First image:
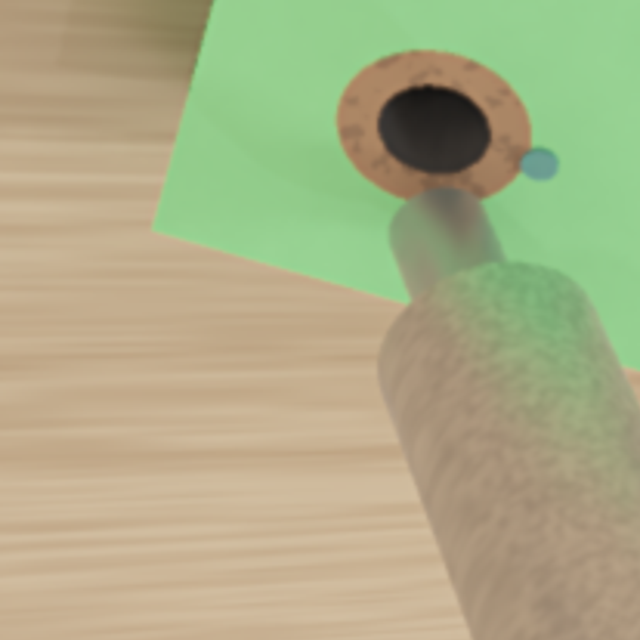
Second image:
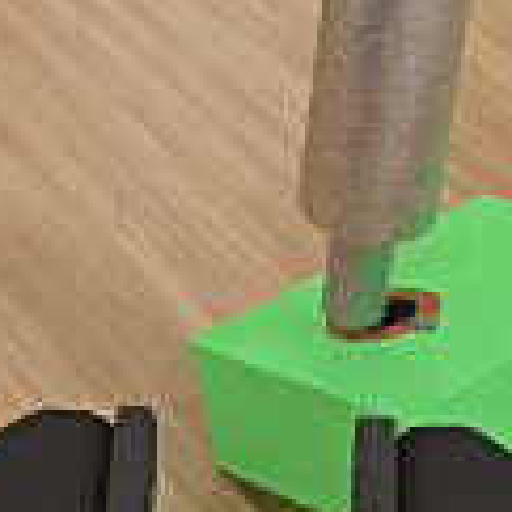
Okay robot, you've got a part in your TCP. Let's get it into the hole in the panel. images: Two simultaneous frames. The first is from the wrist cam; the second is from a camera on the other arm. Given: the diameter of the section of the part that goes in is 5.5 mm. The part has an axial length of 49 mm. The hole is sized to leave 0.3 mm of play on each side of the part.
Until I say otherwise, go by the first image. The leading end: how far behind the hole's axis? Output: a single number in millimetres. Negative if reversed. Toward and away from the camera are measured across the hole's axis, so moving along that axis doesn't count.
4.4
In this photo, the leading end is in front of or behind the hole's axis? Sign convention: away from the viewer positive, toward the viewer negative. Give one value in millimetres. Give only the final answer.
4.4
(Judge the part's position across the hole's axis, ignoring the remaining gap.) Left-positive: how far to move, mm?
0.8 mm
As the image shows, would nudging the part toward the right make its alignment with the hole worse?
Yes
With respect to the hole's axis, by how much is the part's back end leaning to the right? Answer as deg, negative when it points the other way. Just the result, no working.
20
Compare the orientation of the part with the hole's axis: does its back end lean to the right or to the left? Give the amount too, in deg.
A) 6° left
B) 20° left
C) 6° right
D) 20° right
D
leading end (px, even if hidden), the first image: [434, 219]
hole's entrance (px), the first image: [434, 129]
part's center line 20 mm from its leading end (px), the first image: [539, 472]
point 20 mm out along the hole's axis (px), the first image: [387, 391]
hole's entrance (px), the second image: [383, 314]
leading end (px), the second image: [351, 316]
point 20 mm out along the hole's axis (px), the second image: [337, 97]
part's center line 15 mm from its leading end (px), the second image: [373, 165]
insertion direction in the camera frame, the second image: [0.20, 0.92, 0.35]
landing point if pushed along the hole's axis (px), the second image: [355, 337]
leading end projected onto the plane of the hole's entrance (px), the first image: [438, 196]
